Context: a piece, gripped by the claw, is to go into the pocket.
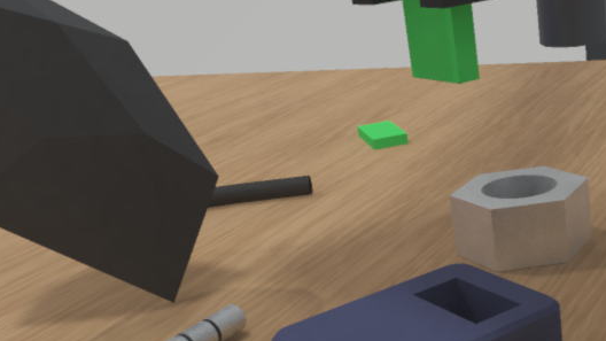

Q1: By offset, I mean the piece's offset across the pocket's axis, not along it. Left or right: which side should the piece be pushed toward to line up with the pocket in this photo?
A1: left

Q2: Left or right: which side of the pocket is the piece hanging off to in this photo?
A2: right

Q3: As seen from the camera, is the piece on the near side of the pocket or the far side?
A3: far

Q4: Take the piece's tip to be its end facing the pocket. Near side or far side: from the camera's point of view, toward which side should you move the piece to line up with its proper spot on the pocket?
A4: Near side
